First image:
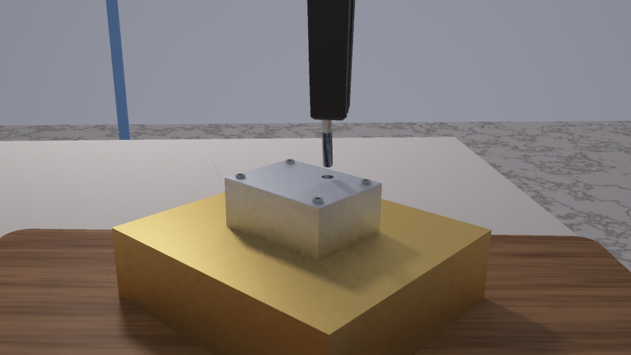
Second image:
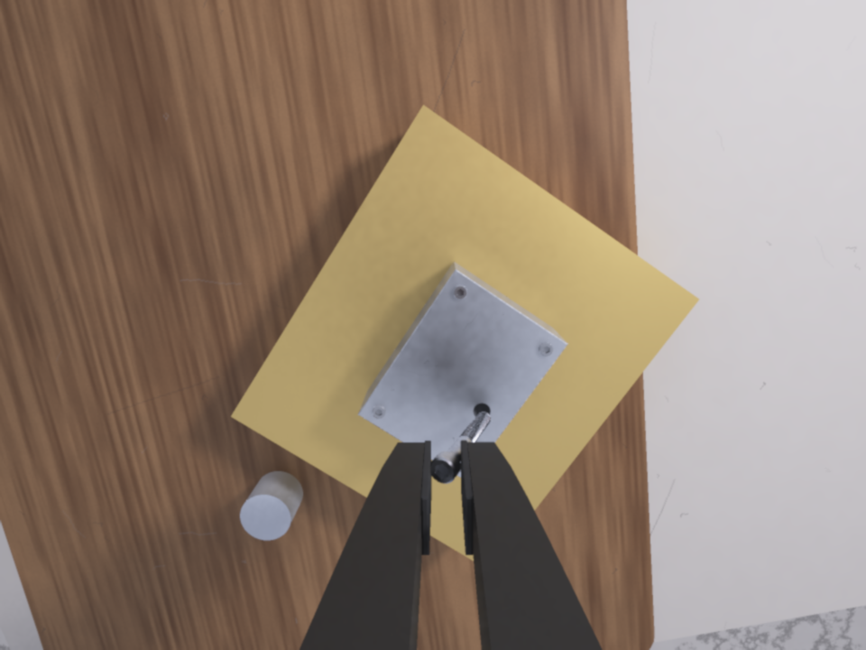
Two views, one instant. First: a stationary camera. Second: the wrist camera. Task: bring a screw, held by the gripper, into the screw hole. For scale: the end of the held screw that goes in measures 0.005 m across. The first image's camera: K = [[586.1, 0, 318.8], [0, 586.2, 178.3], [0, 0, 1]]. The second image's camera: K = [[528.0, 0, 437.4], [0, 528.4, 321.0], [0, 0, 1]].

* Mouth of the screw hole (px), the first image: (327, 176)
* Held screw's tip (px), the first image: (327, 164)
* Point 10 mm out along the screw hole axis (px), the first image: (327, 157)
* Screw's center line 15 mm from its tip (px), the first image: (327, 140)
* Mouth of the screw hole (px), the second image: (481, 411)
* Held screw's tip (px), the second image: (484, 418)
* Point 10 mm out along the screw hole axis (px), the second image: (484, 422)
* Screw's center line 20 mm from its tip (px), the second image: (464, 442)
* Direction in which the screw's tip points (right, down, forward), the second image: [0.37, -0.20, 0.91]
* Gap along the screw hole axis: 6.1 mm
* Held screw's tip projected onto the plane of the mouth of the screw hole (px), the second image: (482, 411)
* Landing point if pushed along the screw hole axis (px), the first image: (327, 176)
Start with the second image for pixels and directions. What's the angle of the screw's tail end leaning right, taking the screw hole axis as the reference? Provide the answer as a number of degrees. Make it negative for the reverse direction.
-21
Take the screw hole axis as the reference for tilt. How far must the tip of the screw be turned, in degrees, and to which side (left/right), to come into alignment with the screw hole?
21 degrees, left
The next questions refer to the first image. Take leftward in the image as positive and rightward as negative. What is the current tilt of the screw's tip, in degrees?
-2°
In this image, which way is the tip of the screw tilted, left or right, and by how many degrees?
Right, 2 degrees
